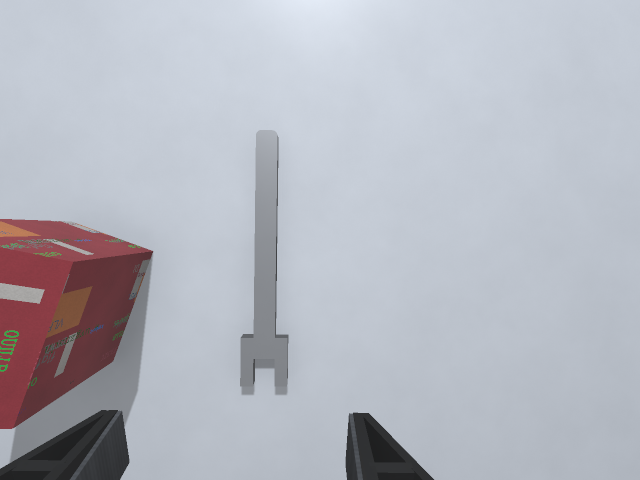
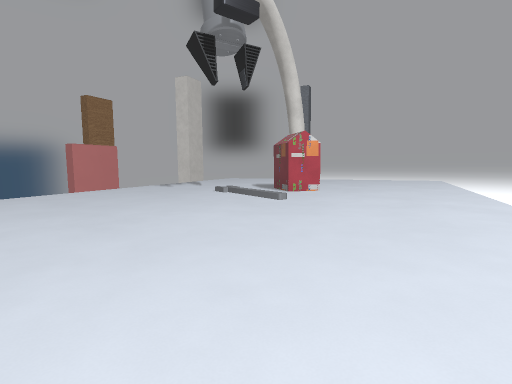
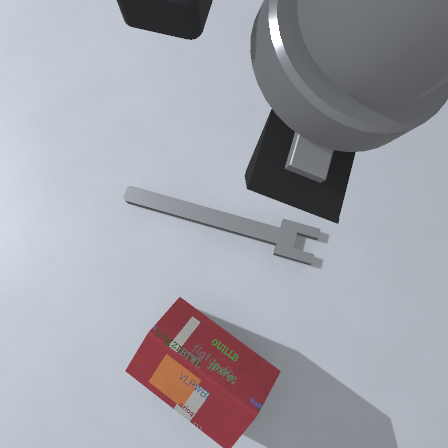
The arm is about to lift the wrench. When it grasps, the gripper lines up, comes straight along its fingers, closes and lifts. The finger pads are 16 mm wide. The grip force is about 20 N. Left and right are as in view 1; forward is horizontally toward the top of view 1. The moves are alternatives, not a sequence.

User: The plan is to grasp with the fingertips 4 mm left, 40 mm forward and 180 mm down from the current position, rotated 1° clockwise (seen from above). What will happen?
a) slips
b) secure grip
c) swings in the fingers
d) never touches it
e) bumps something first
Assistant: b

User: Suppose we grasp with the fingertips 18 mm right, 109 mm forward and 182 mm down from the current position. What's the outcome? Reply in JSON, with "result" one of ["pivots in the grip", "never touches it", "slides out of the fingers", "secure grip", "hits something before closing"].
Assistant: {"result": "hits something before closing"}

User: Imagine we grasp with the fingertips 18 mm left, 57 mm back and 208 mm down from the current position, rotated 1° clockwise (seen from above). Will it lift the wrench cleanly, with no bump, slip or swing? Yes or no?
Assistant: No
